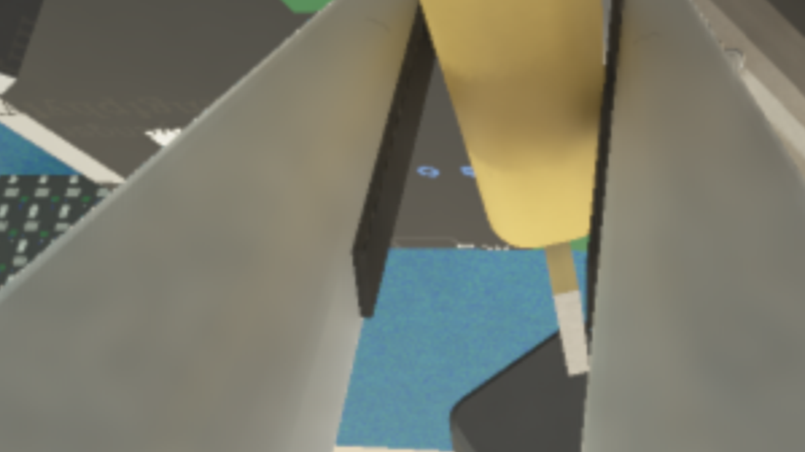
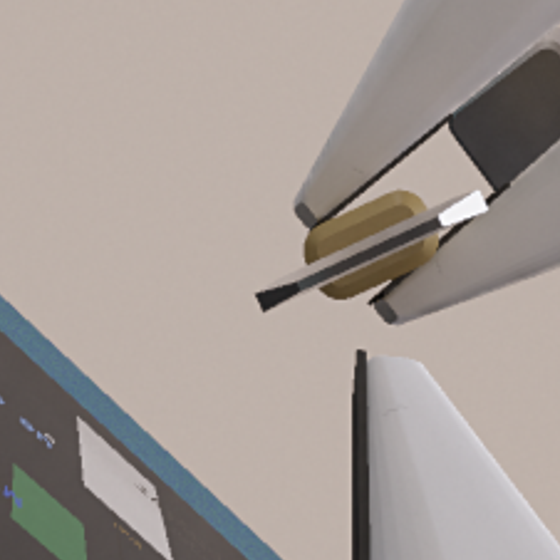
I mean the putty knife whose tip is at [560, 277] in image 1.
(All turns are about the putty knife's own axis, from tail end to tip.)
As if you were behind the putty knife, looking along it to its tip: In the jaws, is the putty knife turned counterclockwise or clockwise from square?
Counterclockwise

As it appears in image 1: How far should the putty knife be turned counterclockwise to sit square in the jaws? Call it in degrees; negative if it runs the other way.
-15

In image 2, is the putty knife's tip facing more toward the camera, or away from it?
Toward
